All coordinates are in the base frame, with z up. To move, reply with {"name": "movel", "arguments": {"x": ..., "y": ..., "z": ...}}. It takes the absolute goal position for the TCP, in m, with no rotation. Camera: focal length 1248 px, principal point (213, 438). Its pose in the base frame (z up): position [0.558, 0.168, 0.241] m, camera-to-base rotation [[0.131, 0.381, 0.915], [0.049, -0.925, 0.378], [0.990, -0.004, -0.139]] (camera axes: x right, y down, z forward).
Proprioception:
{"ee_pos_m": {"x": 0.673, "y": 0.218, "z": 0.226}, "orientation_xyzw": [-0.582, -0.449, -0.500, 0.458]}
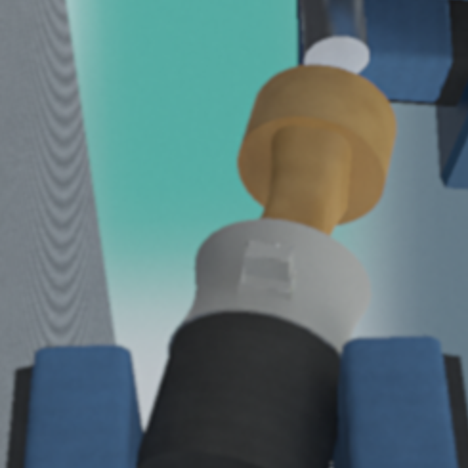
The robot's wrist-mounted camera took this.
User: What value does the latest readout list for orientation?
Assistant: [-0.582, -0.449, -0.500, 0.458]

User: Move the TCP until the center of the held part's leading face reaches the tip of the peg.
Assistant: {"name": "movel", "arguments": {"x": 0.673, "y": 0.227, "z": 0.227}}
